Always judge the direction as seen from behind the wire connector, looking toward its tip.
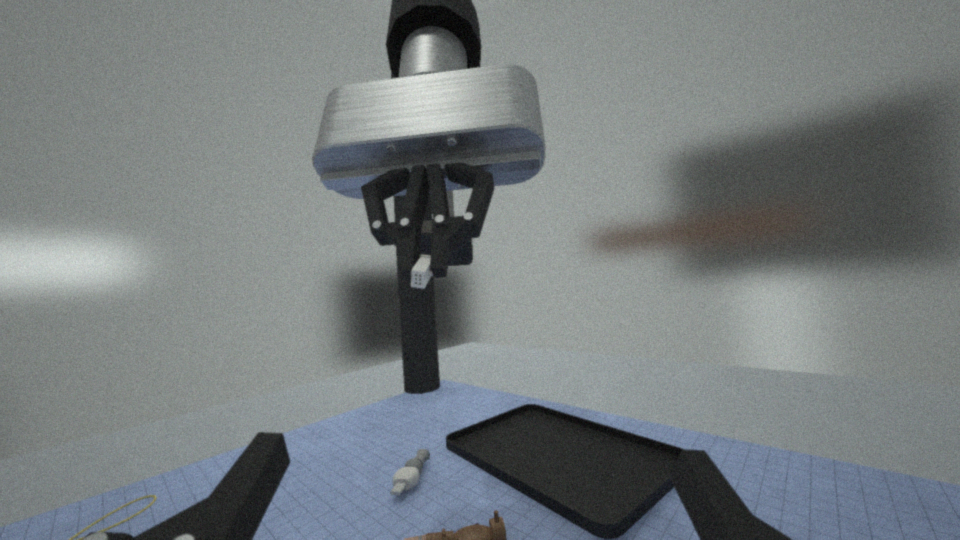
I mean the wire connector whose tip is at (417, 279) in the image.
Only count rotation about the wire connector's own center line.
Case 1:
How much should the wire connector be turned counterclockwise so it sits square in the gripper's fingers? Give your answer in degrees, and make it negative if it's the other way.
-12
